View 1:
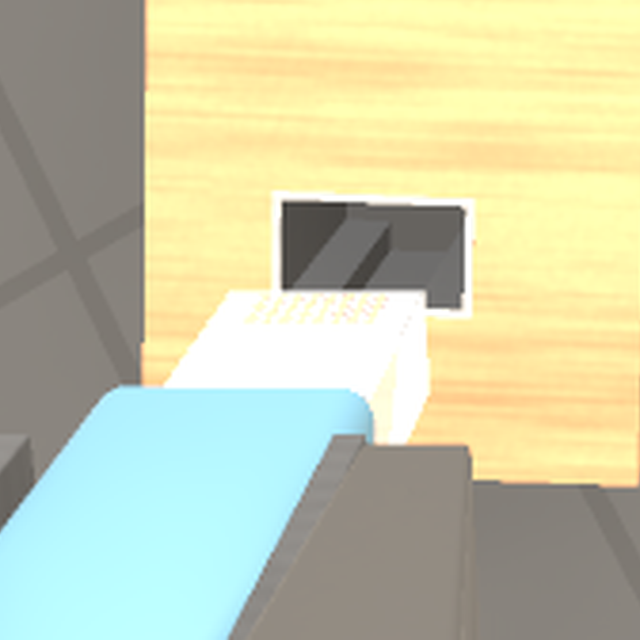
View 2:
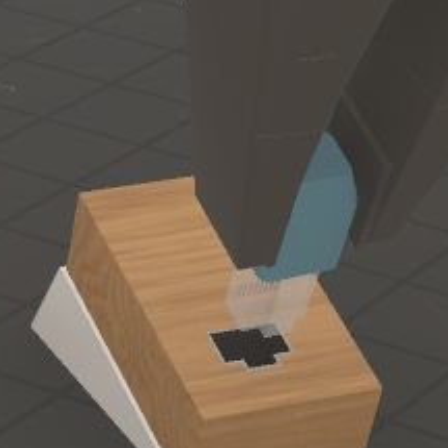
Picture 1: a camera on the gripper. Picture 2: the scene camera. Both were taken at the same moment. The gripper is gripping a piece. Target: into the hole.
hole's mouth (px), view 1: [372, 254]
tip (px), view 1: [331, 340]
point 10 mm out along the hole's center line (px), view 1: [326, 318]
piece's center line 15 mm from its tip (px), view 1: [245, 491]
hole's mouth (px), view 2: [250, 342]
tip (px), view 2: [263, 310]
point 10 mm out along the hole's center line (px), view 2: [260, 298]
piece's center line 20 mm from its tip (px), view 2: [290, 227]
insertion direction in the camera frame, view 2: [-0.14, 0.71, 0.69]
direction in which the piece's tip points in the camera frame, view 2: [-0.17, 0.63, 0.75]
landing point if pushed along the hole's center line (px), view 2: [254, 350]
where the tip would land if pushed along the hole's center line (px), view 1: [372, 281]

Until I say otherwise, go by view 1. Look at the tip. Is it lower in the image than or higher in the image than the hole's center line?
lower

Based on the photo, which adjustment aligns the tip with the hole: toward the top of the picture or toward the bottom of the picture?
up

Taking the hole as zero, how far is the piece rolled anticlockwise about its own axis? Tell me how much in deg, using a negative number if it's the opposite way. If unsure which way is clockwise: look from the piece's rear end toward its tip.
+3

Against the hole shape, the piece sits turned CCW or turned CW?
CCW

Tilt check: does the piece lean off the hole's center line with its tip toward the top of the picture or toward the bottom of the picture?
up

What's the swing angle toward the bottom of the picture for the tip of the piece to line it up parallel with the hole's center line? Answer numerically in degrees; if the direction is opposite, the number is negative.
+6
